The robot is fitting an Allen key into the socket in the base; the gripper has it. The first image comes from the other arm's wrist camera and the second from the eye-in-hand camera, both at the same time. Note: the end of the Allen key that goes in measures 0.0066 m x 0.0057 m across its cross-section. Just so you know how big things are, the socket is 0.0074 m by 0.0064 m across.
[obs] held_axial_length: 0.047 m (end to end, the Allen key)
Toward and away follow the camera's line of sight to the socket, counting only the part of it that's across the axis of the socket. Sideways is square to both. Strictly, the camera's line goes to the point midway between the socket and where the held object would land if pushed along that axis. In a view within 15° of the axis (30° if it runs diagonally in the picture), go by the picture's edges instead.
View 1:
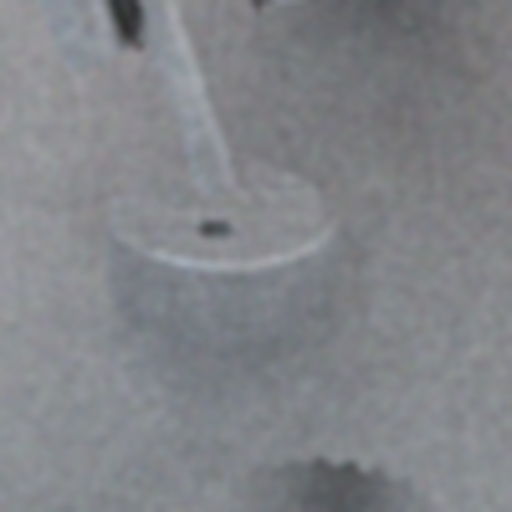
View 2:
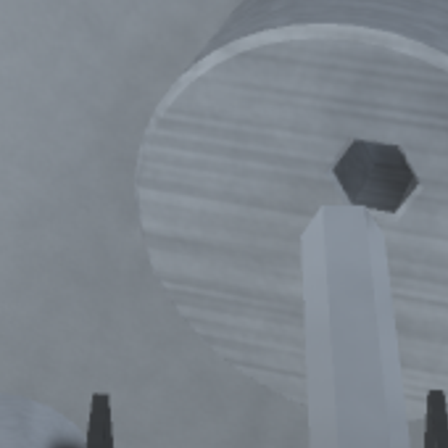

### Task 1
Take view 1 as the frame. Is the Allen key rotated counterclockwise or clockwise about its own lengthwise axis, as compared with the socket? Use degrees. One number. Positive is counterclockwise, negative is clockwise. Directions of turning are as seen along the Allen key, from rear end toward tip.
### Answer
0

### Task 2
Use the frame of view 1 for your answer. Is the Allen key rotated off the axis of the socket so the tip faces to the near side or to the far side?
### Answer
far side

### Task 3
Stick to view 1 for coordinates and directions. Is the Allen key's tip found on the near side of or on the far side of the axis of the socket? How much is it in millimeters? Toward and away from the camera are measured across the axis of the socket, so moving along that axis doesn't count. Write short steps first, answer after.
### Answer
View 1: tip at (219, 187), socket at (214, 227)
View 2: tip at (342, 233), socket at (373, 179)
Let g be the gap along the axis, d the offset away from view 1's camera, and s the offset to the right in view 1
s ≈ 0.6 mm
In view 1 it looks 6.7 mm out along the axis: 0.88 g + 0.47 d = 6.7
In view 2 it looks 4.9 mm out along the axis: 0.56 g + 0.8 d + 0.22 s = 4.9
Solving: g = 7.1 mm, d = 1.0 mm
=> 1.0 mm to the far side
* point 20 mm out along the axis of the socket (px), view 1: (216, 120)
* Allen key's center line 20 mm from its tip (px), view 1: (182, 86)
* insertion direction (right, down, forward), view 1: [-0.06, 0.86, 0.51]
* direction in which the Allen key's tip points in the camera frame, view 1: [0.26, 0.80, 0.54]
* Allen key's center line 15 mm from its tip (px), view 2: (351, 347)
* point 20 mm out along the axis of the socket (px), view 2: (301, 318)
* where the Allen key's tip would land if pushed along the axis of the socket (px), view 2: (365, 188)
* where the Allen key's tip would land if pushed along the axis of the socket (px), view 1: (218, 224)

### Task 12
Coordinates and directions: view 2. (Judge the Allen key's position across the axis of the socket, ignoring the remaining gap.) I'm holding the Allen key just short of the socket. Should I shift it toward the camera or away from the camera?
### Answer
I should shift it toward the camera.

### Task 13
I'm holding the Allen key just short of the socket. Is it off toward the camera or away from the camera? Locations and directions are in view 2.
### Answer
It's off away from the camera.
